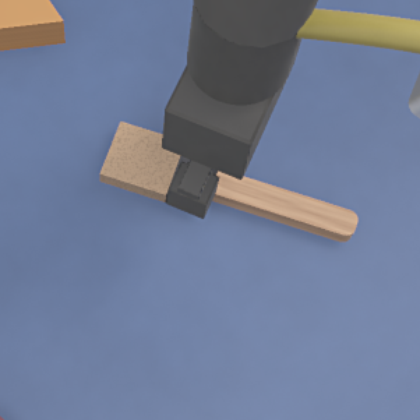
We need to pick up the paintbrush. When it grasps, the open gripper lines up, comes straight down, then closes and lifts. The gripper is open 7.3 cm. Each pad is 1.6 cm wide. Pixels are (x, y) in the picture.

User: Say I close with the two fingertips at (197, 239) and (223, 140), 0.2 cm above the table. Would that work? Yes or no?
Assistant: Yes
